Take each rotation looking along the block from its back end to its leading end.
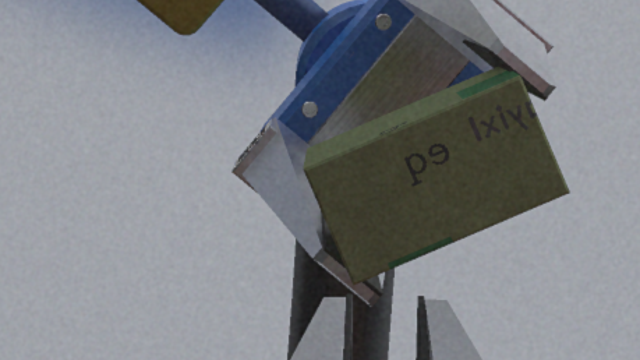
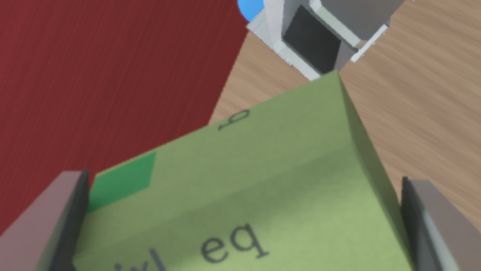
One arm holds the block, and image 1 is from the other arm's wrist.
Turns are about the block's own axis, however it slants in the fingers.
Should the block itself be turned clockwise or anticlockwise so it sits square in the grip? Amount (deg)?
clockwise, 27 deg
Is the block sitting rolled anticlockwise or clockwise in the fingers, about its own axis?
anticlockwise
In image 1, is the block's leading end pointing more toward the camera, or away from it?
toward
